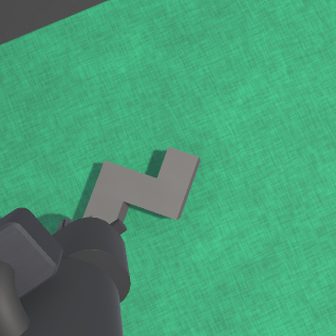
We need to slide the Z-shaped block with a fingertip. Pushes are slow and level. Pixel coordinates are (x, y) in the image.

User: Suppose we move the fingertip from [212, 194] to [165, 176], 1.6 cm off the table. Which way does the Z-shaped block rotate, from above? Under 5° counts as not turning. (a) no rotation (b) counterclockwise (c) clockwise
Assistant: b

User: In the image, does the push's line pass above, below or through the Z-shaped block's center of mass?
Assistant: Above it
